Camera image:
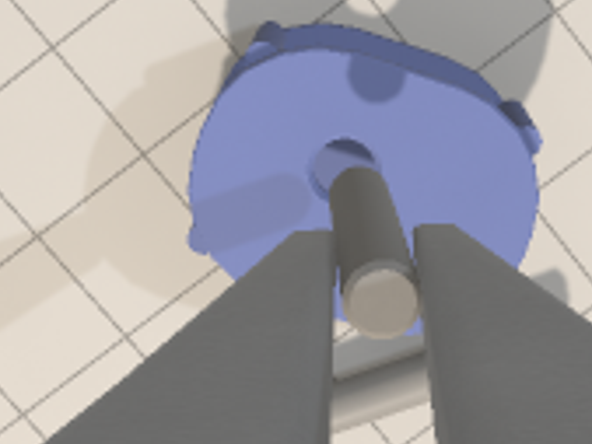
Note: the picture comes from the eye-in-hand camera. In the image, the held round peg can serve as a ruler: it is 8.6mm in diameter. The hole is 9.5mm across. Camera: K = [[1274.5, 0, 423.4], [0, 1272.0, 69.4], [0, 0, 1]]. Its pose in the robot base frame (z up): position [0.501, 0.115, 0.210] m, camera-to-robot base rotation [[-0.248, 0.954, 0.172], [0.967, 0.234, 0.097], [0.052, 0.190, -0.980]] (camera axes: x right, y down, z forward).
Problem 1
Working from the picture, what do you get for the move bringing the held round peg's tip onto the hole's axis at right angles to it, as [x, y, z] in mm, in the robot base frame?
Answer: [0.5, -2.1, 0.0]

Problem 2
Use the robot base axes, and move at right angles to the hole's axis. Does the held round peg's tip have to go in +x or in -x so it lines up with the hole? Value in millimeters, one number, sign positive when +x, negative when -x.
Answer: +0.5

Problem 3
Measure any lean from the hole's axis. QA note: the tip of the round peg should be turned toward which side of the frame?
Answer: Right

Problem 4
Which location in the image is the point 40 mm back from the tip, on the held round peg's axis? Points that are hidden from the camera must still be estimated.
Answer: (377,276)

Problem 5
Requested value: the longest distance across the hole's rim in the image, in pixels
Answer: 62 px

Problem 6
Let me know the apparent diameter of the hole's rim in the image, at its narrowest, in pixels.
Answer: 60 px

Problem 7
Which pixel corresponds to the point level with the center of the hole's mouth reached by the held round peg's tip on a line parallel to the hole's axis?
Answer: (358,170)

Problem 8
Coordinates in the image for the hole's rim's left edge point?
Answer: (313,169)

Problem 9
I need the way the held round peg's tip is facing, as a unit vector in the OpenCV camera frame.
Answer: [-0.10, -0.13, 0.99]

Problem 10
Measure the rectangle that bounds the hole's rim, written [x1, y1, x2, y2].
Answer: [313, 140, 375, 200]

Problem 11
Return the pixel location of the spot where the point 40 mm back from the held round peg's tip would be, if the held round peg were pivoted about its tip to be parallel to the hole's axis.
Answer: (359,297)

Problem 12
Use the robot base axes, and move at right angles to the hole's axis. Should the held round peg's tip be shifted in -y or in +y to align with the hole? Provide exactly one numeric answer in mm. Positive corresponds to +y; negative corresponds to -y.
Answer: -2.1

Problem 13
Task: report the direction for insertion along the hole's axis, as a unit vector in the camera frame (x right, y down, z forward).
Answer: [-0.05, -0.19, 0.98]

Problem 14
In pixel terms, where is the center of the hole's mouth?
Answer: (344,170)

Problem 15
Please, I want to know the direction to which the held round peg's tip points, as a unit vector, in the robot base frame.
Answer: [0.07, -0.03, -1.00]

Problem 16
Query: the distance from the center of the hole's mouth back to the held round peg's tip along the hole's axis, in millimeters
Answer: 12.9 mm

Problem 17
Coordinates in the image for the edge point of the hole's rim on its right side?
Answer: (375,170)

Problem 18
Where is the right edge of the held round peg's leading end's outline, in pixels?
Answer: (383,194)
